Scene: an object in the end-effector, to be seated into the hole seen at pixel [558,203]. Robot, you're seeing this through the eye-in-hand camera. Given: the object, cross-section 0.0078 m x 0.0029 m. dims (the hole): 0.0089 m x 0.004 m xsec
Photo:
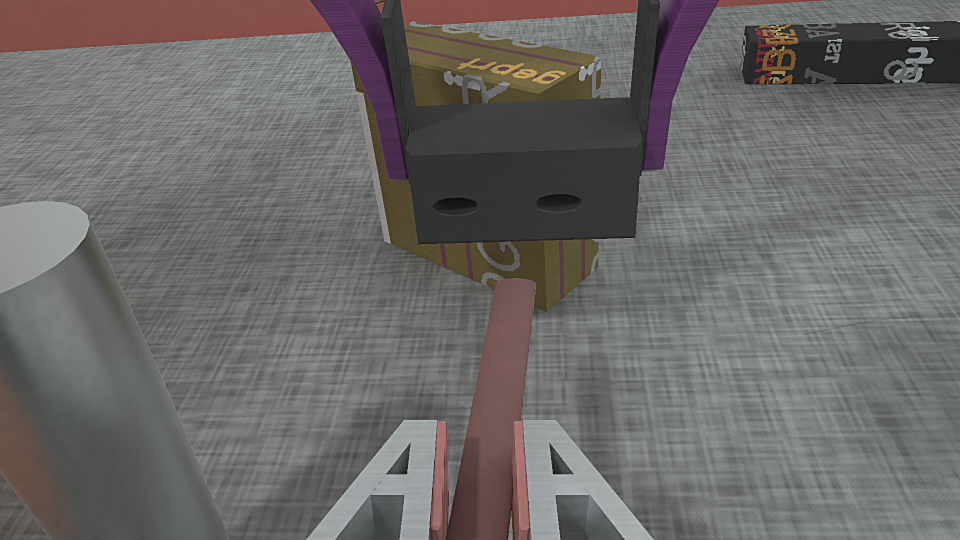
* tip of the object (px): [516, 283]
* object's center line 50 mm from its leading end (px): [484, 485]
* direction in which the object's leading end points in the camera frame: [0.12, -0.53, 0.84]
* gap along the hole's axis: 14.0 mm
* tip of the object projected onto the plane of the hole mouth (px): [516, 243]
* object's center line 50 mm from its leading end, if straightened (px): [515, 501]

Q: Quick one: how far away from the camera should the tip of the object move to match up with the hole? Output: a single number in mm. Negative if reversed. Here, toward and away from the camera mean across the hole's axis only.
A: -9.0

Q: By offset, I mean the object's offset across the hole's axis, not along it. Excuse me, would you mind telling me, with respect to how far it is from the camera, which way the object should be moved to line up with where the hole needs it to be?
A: Nearer the camera

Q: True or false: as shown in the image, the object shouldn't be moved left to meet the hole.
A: True

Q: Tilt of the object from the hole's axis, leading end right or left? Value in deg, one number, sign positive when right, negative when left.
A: +5

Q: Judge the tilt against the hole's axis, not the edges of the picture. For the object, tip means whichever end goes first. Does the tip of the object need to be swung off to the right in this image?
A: No.

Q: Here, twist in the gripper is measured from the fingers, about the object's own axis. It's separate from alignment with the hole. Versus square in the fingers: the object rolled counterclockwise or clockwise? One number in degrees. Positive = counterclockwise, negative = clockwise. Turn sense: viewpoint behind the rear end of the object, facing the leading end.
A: +5

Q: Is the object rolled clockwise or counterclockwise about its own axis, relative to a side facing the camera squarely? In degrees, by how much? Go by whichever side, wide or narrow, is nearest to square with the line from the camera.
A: counterclockwise, 11 degrees

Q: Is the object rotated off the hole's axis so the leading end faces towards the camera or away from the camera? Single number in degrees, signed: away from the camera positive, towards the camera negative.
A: +4

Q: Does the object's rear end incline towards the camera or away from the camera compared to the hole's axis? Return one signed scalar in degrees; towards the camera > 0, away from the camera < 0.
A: +4
